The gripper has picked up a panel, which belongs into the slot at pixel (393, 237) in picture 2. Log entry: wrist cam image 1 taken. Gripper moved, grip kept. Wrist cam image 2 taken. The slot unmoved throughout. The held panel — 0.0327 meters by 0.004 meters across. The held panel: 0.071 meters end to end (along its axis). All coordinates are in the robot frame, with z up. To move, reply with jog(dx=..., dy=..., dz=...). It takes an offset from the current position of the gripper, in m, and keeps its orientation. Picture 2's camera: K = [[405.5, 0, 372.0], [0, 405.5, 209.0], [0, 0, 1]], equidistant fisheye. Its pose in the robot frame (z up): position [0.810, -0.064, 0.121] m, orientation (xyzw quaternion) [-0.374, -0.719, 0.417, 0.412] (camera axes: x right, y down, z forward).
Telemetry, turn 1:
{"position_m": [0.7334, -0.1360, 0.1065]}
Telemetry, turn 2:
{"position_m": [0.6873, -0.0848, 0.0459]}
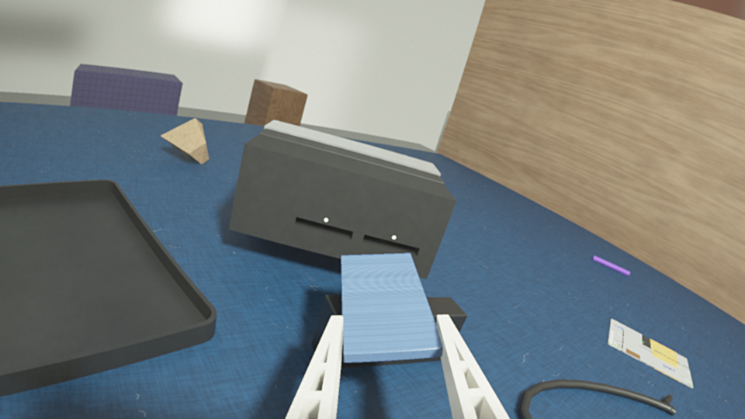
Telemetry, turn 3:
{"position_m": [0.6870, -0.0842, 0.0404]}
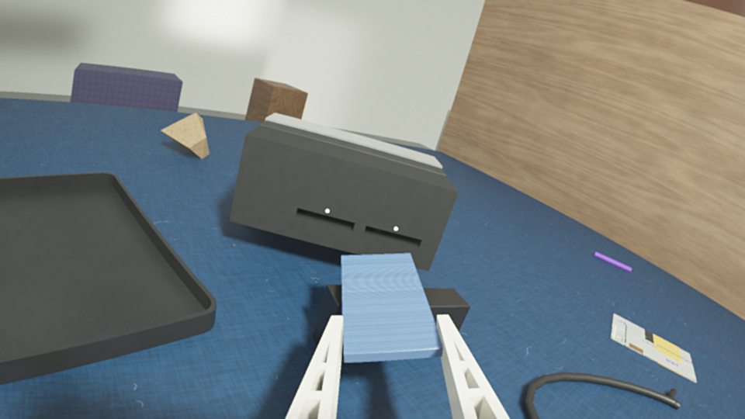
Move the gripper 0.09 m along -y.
jog(dx=0.0000, dy=-0.0900, dz=0.0000)
